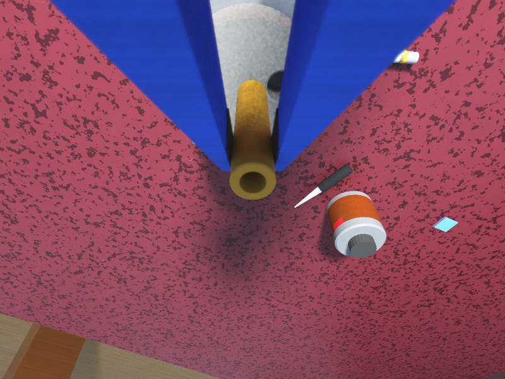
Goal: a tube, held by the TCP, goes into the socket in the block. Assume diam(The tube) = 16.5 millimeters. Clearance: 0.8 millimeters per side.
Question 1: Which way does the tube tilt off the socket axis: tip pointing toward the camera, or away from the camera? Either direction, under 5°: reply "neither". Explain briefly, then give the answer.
If it were straight, the tube would be seen about 23° from end-on
It's seen about 21° from end-on
Its rear end leans 23 - 21 = 2° toward the camera, so its tip points away from the camera
=> neither
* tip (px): (251, 94)
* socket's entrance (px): (282, 87)
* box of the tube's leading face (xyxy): [237, 79, 266, 108]
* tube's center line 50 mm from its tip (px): (252, 137)
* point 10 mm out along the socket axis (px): (284, 94)
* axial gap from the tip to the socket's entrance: 5.4 mm
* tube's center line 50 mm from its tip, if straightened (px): (251, 141)
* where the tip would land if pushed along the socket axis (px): (251, 90)
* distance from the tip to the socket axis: 17.8 mm
